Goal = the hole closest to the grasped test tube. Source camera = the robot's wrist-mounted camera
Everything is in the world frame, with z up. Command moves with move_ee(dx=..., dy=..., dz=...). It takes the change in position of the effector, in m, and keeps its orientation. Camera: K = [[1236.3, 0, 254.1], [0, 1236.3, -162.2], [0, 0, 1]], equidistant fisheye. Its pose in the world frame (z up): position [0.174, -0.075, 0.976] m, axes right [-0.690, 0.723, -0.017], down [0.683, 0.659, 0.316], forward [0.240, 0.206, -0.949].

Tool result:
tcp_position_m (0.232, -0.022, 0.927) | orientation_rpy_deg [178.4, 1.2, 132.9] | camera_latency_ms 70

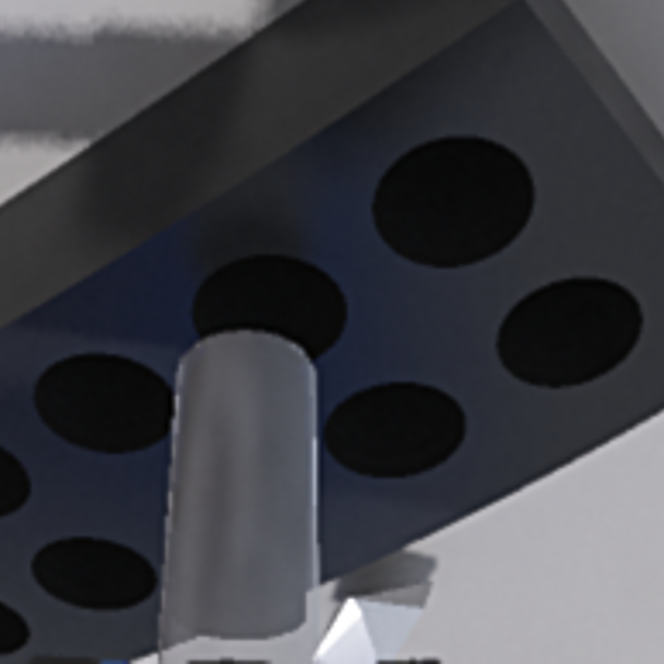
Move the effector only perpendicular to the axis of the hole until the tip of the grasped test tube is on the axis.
move_ee(dx=-0.001, dy=0.002, dz=0.000)
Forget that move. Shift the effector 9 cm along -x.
move_ee(dx=-0.090, dy=0.000, dz=0.000)
